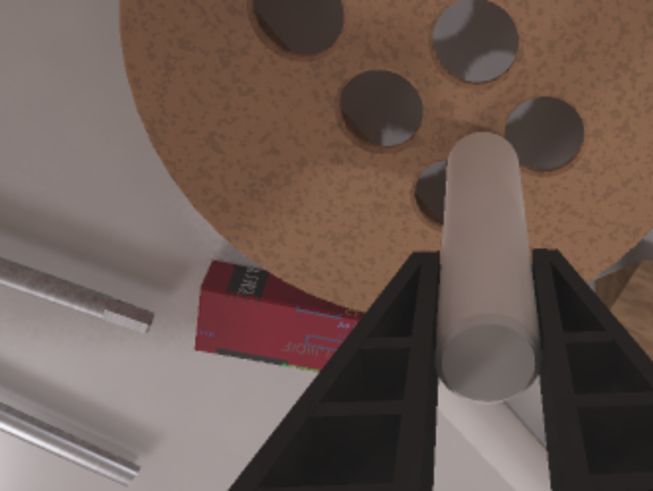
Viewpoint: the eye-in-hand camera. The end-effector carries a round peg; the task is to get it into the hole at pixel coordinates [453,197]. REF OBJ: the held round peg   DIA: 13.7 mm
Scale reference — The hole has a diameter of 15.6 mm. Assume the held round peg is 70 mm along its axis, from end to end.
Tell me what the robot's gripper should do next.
Swing the round peg's back end 5 degrees further from the camera, pivoting on its tip. Move the round peg 6 mm to the left and 8 mm further from the camera. Then slide it straight in.

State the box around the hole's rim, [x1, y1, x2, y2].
[414, 161, 492, 231]

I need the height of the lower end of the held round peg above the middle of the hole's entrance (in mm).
2

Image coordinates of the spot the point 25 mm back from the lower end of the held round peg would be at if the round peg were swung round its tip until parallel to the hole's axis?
[485, 227]

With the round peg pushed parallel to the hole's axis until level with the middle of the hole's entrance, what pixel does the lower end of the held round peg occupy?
[483, 160]
